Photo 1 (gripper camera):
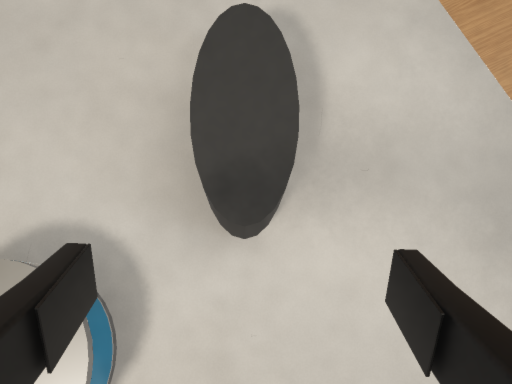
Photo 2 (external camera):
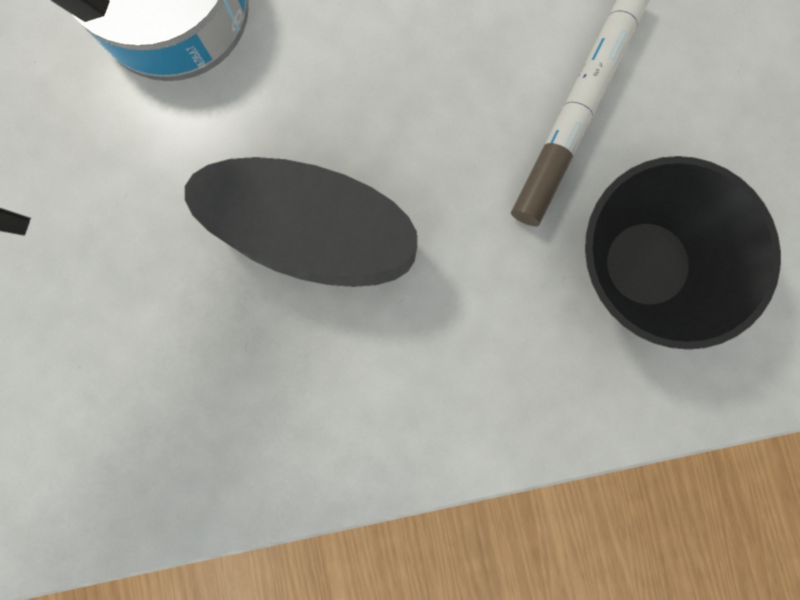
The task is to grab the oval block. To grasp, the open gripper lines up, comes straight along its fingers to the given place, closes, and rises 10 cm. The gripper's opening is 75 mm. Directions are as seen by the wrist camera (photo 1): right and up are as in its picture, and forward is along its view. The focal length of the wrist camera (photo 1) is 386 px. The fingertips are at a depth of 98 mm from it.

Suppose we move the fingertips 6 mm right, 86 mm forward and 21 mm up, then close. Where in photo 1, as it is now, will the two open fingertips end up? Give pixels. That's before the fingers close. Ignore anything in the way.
[182, 190] and [339, 193]

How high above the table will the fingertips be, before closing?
20 mm

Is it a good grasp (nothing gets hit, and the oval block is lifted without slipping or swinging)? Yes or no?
Yes
